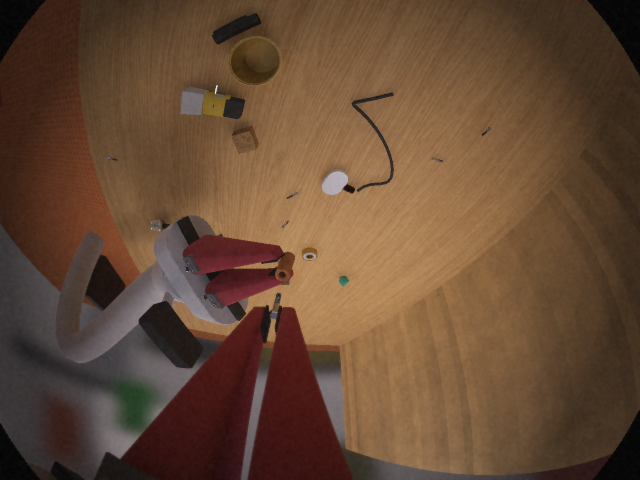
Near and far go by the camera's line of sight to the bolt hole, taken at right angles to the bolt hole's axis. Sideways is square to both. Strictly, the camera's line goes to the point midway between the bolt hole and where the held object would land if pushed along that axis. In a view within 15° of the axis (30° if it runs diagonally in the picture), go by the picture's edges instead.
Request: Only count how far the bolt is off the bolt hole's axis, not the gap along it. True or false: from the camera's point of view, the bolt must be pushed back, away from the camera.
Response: True
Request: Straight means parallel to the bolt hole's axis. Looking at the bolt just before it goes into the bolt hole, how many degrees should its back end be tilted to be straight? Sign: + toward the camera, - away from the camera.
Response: -4°
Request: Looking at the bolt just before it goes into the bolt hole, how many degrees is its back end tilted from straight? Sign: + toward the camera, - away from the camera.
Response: +4°
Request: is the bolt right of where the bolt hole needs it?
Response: yes
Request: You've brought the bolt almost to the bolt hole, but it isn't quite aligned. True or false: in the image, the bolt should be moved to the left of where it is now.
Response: True
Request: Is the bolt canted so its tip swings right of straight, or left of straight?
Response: Left
